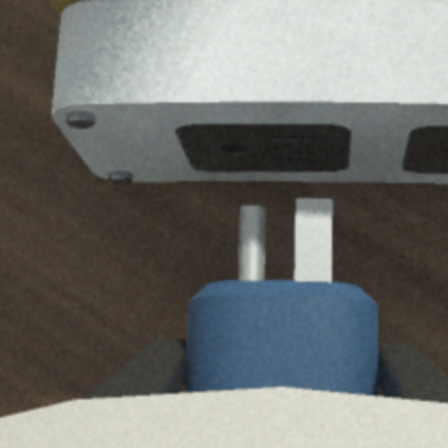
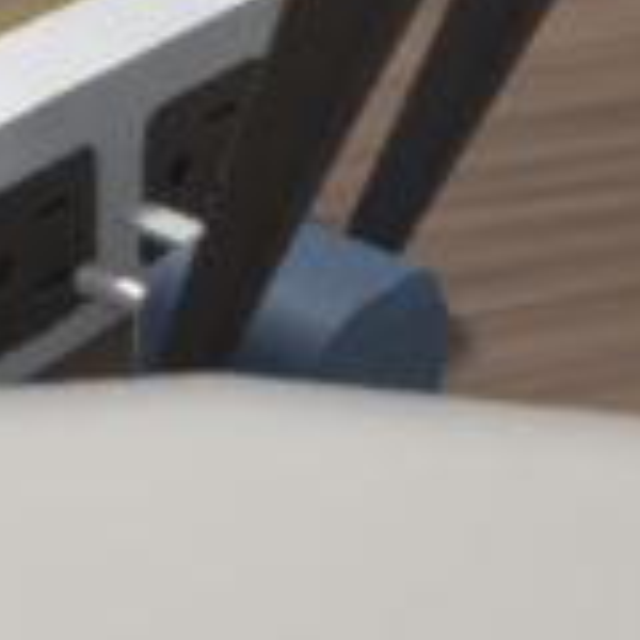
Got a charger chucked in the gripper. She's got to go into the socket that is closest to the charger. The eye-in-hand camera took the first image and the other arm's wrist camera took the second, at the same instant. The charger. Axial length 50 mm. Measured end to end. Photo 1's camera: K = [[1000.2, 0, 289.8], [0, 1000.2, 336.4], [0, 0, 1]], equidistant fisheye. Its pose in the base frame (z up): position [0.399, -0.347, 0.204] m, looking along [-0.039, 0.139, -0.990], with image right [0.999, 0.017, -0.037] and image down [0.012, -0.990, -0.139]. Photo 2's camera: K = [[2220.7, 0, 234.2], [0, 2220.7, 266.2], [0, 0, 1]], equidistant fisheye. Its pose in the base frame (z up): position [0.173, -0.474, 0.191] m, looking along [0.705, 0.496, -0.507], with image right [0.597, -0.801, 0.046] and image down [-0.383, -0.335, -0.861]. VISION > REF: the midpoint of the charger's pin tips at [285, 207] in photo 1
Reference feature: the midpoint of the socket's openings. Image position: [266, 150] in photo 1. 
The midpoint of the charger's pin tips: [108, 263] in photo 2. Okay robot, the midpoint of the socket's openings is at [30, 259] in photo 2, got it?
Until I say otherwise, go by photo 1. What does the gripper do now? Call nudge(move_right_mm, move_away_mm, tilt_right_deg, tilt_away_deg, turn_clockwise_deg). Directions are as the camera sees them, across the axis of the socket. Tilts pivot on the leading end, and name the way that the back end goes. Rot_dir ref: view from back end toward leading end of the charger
nudge(-3.7, 2.4, 0, 0, -3)
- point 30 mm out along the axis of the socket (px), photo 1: [262, 306]
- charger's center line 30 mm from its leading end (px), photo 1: [282, 370]
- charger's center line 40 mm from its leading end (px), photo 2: [334, 360]
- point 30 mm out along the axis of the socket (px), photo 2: [190, 330]
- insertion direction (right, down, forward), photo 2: [-0.80, -0.34, 0.50]
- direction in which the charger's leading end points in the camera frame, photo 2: [-0.80, -0.33, 0.50]
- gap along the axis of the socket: 12 mm
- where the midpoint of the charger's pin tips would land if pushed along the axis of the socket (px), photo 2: [47, 237]
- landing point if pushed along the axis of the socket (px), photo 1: [286, 146]

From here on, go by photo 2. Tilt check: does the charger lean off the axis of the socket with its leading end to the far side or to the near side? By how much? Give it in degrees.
0°
